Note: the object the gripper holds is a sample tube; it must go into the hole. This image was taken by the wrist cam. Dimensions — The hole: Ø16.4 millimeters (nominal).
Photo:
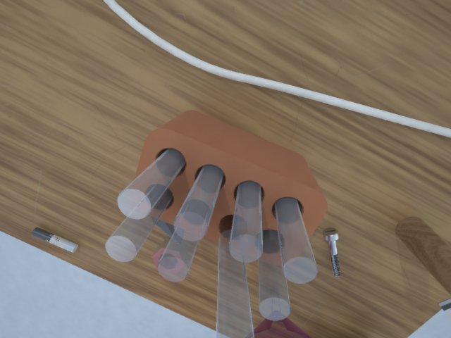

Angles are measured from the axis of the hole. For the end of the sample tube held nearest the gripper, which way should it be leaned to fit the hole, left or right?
left

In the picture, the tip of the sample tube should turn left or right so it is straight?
right

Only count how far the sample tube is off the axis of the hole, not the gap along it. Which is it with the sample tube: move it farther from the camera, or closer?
Move it closer to the camera, 5.6 mm.

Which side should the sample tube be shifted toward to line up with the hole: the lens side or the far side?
the lens side

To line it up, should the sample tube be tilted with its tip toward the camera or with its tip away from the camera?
Tilt it 6° with its tip toward the camera.

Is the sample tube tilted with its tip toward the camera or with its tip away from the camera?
It's tilted 6° with its tip away from the camera.
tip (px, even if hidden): (230, 238)
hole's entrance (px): (233, 227)
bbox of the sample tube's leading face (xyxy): [220, 229, 240, 247]
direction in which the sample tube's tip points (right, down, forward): [-0.01, -0.28, 0.96]
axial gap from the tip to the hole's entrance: 3.3 mm
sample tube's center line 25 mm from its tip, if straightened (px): (225, 270)
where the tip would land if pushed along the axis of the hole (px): (230, 235)
